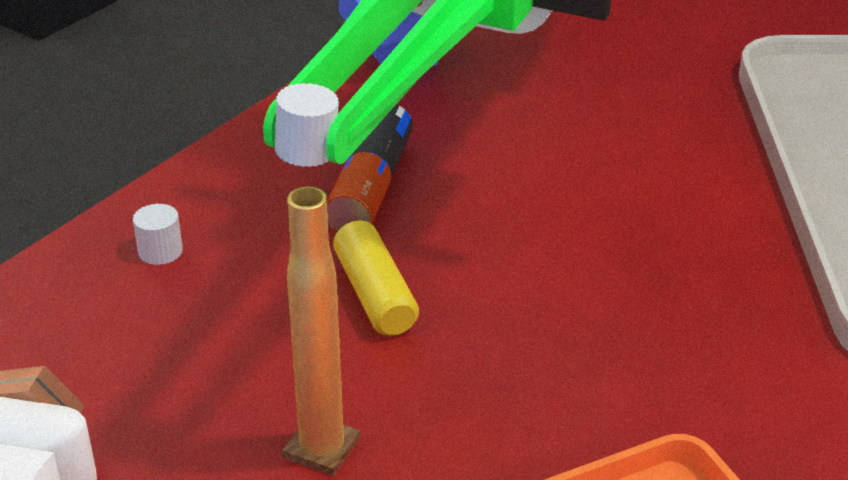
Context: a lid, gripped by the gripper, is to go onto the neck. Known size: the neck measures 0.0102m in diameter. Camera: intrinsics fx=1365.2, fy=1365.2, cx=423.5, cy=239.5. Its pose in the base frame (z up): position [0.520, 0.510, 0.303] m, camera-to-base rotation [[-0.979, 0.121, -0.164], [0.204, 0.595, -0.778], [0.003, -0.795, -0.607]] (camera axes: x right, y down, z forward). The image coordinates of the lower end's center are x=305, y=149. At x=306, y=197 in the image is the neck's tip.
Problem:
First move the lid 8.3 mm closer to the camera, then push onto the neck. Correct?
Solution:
Not yet. Tilt the lid's tail end 5° left, pivoting on its lower end. Then make that move, and guide it straight on.

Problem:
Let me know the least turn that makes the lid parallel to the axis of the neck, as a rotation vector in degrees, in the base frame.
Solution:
[1, 5, 0]

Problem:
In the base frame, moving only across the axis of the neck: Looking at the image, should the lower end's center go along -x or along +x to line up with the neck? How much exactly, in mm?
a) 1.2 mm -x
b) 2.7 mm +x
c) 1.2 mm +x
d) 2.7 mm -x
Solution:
c

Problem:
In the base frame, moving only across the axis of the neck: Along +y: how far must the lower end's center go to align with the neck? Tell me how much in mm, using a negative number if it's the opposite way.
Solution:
+8.2

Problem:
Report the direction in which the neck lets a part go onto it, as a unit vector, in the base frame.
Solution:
[0.00, 0.00, -1.00]
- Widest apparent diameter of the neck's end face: 39 px
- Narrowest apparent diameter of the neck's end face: 22 px
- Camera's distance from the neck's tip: 36.1 cm
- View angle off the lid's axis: 56°
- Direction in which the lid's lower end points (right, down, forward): [-0.09, 0.79, 0.61]
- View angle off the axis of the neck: 55°
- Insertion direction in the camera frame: [0.00, 0.79, 0.61]
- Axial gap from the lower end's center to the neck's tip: 9.6 mm
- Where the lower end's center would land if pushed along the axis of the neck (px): x=307, y=179
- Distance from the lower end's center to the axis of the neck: 8.3 mm
